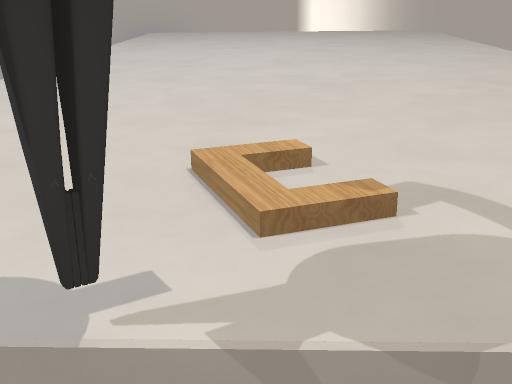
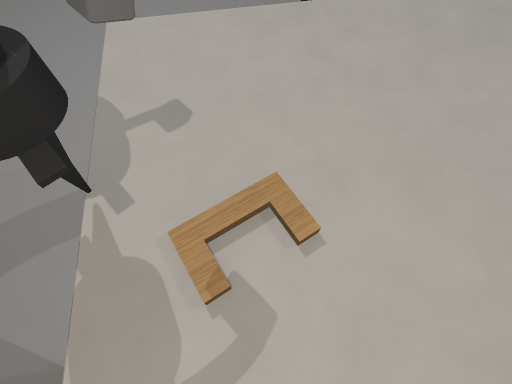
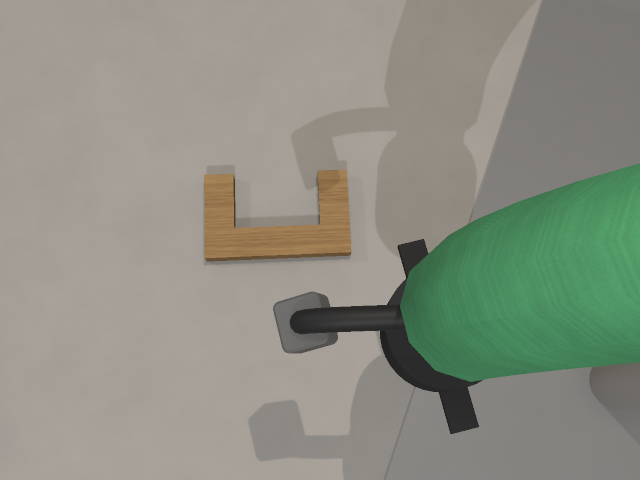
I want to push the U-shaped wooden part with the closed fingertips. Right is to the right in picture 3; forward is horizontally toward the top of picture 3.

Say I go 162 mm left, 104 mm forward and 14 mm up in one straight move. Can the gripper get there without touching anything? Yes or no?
Yes
